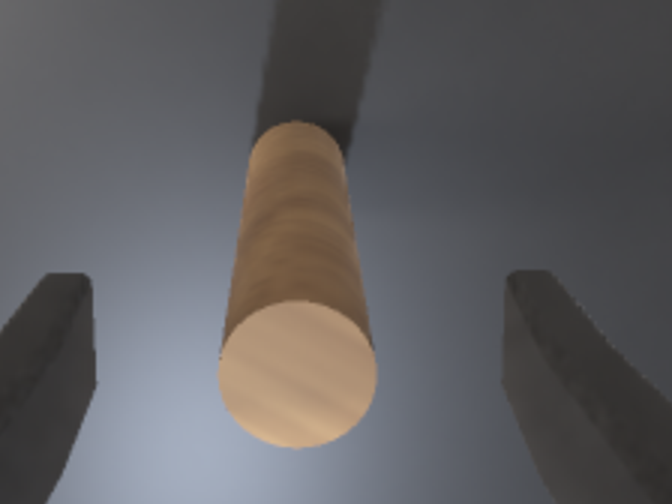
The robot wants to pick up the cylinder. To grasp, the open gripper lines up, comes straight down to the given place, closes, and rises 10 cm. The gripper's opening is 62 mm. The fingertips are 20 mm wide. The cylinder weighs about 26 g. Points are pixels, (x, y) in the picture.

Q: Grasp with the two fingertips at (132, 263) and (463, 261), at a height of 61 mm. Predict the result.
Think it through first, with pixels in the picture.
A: Way in: clear.
The fingers overlap it by 42 mm from their tips.
Width at the pads: 22 mm
Once gripped, the pads press on it head-on.
Weight: about 26 g
Center of mass: (296, 245), 1 mm horizontally from the middle of where it's gripped
The pads can hold that.
Answer: It's held firmly, and lifts cleanly.
